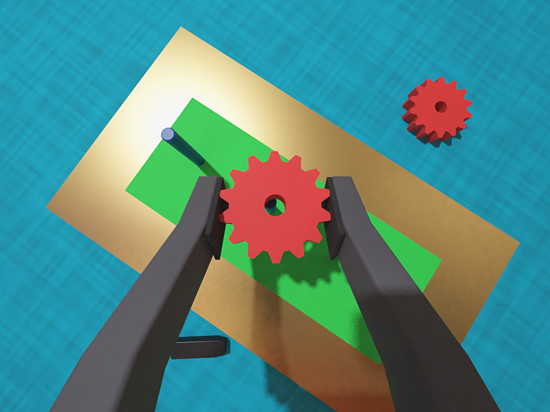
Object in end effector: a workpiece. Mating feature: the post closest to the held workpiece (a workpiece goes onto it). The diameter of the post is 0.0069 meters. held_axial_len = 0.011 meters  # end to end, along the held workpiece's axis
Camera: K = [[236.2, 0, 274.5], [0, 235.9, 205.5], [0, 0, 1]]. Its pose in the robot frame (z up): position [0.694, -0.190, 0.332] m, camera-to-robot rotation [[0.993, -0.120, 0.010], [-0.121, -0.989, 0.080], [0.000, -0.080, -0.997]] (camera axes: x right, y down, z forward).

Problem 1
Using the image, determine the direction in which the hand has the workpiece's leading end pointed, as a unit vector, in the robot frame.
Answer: [-0.03, -0.06, -1.00]

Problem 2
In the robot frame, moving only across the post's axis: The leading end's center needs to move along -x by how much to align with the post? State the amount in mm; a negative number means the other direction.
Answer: +2.2

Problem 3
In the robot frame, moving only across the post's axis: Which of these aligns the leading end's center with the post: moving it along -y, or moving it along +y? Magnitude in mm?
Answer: 3.8 mm +y

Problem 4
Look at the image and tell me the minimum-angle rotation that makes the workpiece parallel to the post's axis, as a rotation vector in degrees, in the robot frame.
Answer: [3, -2, 0]

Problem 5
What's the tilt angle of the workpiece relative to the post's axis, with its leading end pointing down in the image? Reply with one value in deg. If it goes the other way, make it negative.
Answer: +4

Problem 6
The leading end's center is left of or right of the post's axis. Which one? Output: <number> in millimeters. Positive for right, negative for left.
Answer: +2.6

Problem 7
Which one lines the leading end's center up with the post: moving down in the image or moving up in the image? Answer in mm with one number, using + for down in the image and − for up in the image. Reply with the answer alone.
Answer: -3.5

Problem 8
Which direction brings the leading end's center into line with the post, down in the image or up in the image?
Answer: up

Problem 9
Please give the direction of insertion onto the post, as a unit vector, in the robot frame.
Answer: [0.00, 0.00, -1.00]
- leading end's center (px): [274, 208]
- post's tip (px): [269, 201]
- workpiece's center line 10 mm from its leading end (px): [275, 205]
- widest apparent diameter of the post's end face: 12 px
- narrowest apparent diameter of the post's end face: 12 px
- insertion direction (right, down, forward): [0.00, 0.08, 1.00]
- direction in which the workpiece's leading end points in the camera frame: [-0.02, 0.14, 0.99]

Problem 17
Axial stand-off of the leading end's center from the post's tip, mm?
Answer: Unclear when looking along the axis: roughly 0 to 5 mm. A look from the side would help.
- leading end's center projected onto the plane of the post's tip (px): [274, 208]
